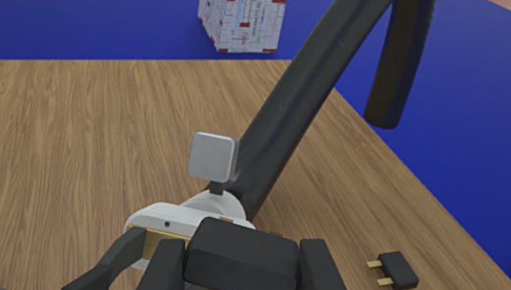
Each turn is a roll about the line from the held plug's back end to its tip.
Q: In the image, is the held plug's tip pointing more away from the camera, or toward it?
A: Away

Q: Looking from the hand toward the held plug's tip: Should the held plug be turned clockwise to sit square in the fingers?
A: No
